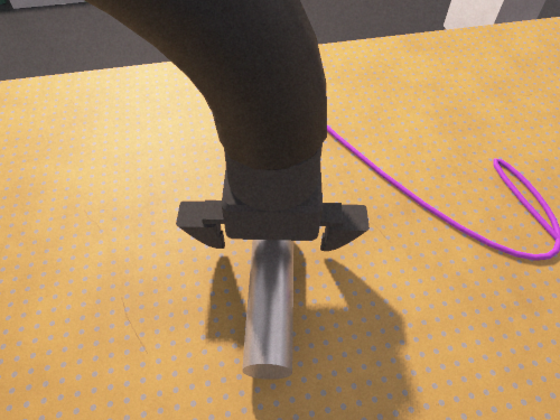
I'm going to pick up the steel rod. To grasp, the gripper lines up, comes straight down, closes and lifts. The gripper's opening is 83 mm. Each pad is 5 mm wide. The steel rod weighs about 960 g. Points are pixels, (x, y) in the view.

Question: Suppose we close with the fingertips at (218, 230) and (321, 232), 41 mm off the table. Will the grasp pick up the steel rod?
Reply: No.
